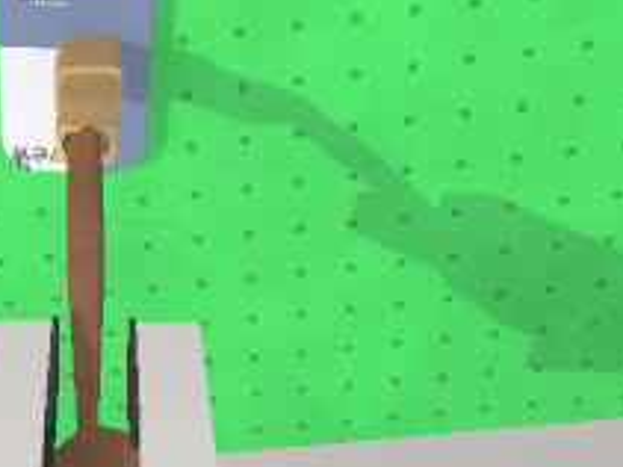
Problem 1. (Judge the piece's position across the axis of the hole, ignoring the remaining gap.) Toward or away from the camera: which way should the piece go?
Away from the camera
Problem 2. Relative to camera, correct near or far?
Far
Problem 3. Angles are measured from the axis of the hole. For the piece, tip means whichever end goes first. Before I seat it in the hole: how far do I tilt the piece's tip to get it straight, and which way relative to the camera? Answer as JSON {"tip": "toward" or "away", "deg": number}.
{"tip": "away", "deg": 19}
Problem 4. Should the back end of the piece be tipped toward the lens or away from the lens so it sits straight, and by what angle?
Toward the lens, 19°
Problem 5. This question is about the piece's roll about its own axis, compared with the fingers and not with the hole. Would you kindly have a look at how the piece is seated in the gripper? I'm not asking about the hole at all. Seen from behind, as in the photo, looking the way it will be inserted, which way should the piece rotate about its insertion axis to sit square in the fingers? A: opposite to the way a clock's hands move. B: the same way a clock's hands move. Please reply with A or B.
B
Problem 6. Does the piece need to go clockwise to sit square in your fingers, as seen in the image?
Yes
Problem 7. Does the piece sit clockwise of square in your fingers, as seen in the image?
No
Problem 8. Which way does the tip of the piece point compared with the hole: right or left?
Left
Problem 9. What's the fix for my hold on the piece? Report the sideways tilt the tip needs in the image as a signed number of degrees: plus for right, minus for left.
2°
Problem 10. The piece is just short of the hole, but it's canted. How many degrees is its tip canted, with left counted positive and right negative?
+2°
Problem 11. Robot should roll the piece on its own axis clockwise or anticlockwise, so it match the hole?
clockwise
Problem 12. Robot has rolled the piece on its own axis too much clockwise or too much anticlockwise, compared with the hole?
anticlockwise
